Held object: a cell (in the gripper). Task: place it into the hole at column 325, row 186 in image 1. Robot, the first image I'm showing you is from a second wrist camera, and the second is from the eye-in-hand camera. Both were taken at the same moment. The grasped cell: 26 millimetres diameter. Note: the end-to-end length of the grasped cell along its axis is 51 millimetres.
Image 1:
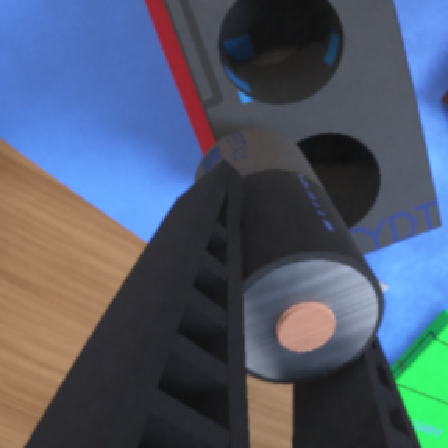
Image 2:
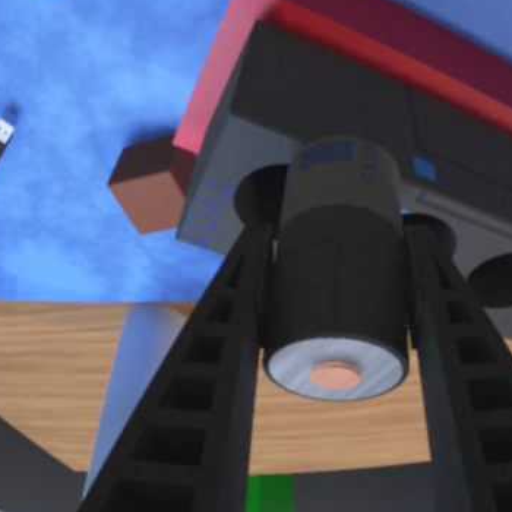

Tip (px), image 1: (252, 183)
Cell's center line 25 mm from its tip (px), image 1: (273, 240)
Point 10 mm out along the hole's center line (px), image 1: (335, 206)
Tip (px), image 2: (343, 178)
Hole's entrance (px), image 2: (286, 205)
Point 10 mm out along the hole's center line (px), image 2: (283, 235)
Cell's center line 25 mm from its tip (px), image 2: (339, 262)
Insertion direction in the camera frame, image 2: [-0.04, -0.67, 0.74]
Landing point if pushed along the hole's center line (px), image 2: (343, 173)
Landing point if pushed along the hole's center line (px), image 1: (251, 179)

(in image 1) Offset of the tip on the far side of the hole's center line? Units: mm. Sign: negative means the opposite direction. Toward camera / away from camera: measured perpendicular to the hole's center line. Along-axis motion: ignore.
-8

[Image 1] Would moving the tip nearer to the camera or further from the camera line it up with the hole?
Further

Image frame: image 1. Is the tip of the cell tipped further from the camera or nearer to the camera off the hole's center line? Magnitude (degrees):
1° nearer

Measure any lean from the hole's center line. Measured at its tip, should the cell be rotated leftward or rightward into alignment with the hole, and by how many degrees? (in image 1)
Rightward, 3°

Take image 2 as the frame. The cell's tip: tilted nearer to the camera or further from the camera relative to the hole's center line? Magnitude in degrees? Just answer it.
2° nearer

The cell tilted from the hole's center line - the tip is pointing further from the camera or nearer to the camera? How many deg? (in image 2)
2° nearer

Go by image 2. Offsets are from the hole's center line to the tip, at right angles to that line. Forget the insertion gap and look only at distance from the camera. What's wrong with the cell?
Too close to the camera.
